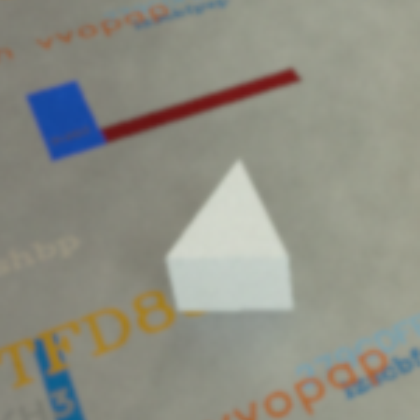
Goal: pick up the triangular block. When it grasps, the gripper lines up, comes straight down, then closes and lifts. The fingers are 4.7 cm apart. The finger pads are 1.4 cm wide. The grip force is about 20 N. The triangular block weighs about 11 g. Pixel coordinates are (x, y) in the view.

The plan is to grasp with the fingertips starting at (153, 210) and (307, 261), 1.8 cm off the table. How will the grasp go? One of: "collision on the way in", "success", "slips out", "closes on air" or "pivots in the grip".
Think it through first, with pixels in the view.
Way in: clear.
The fingers overlap it by 0.5 cm from their tips.
Width at the pads: 2.7 cm
Once gripped, the pads press on it head-on.
Weight: about 11 g
Center of mass: (235, 249), 0.3 cm horizontally from the middle of where it's gripped
The pads can hold that.
Answer: success
